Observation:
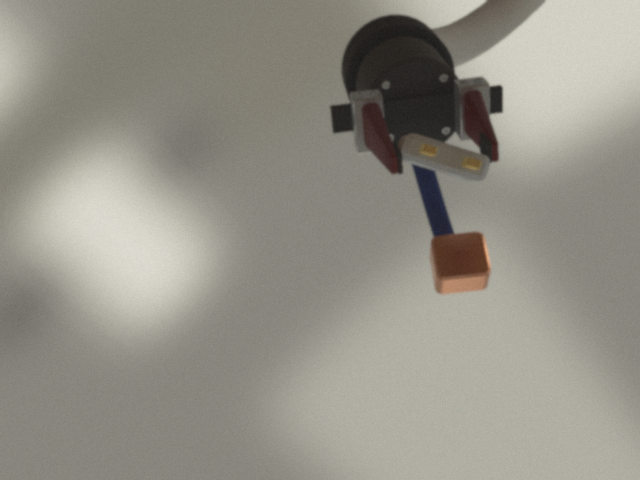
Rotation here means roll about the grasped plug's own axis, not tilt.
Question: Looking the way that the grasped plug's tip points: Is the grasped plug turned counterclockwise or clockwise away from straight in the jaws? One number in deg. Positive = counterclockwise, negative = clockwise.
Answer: 23.9

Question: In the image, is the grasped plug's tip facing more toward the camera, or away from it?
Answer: Toward

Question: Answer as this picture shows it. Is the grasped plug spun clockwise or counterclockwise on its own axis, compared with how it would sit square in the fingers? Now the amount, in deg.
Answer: 23.9° clockwise
